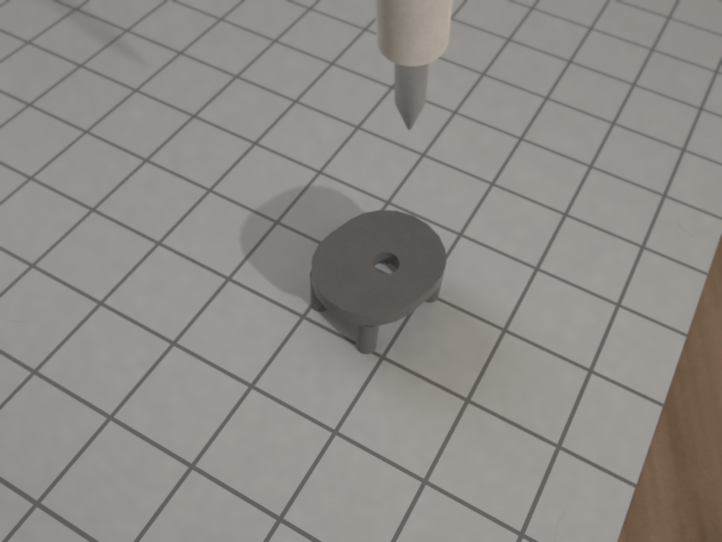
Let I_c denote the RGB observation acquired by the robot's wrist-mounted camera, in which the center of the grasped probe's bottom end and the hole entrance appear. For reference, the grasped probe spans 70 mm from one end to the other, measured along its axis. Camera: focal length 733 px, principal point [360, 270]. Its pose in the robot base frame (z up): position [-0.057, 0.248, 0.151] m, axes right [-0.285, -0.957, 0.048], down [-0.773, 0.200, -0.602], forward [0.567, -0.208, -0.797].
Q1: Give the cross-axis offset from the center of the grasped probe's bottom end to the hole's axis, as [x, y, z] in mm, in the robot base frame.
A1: [-1.6, 2.1, 0.0]
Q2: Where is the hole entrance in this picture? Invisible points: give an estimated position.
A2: [385, 262]
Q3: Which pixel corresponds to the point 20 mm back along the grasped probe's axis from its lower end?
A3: [411, 57]
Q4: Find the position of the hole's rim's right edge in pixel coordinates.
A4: [399, 264]
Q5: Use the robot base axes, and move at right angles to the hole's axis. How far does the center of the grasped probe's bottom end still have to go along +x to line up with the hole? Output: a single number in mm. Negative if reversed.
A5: -1.6
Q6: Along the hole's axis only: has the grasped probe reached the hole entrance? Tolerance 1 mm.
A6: No
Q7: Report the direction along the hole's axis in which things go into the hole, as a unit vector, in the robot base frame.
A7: [0.00, 0.00, -1.00]
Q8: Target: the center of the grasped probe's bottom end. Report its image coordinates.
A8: [409, 127]
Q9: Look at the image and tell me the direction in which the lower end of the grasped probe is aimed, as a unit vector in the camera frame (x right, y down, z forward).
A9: [0.04, 0.41, 0.91]
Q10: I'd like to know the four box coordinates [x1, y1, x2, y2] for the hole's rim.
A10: [372, 252, 399, 273]
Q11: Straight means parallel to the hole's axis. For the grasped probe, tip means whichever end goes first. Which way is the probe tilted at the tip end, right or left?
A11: Right
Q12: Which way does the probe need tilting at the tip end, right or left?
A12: Left
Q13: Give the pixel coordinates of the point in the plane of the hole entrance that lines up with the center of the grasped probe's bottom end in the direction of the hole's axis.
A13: [392, 255]
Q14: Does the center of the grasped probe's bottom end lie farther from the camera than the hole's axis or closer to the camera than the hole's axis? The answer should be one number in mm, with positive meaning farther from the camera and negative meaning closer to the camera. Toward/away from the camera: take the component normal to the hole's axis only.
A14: 2.3
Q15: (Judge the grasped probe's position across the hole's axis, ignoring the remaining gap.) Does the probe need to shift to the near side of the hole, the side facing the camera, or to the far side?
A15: near
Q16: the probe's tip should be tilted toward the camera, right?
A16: yes
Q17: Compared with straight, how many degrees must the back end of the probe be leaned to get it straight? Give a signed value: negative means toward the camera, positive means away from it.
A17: +13°
